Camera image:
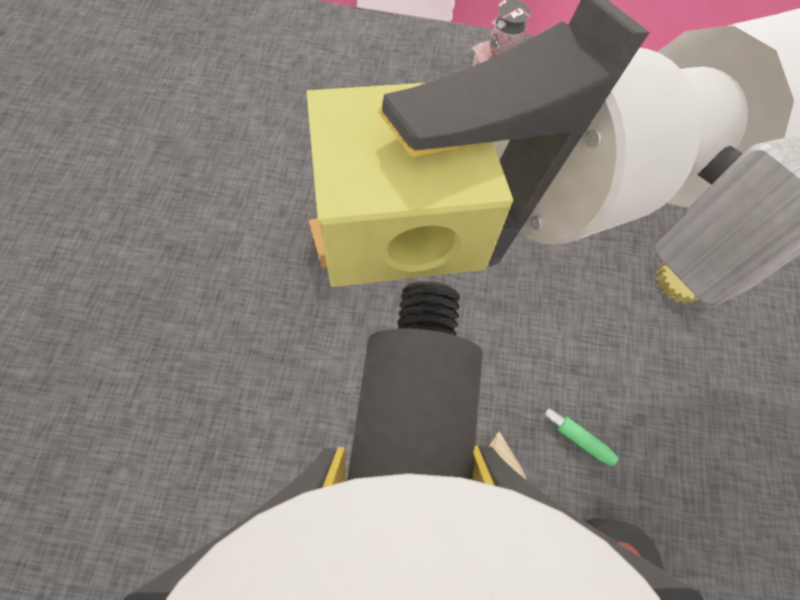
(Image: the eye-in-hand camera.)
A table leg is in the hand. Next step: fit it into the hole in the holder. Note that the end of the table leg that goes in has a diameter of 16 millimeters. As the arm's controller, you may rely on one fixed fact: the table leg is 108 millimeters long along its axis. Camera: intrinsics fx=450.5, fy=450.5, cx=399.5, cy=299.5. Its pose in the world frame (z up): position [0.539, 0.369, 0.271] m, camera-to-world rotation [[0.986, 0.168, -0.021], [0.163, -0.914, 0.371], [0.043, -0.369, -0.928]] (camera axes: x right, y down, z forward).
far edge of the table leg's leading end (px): (433,302)

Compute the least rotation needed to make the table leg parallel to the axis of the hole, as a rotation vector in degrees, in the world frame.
[-7, 0, 16]
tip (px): (430,292)

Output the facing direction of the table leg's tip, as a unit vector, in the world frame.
[-0.03, 1.00, 0.01]
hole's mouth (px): (422,250)
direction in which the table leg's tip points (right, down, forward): [0.13, -0.92, 0.36]

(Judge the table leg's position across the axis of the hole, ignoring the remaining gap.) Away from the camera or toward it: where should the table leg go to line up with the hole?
Toward it

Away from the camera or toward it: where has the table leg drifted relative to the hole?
Away from it

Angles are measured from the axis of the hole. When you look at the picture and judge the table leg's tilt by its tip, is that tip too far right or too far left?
The tip is too far right.
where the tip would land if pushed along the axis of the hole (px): (425,269)
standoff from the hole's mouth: 7.3 mm

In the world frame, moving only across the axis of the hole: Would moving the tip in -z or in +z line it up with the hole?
+z

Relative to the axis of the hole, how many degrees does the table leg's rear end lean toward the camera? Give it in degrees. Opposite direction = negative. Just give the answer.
-4

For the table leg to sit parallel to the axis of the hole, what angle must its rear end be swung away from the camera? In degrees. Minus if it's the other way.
-4
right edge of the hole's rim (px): (456,242)
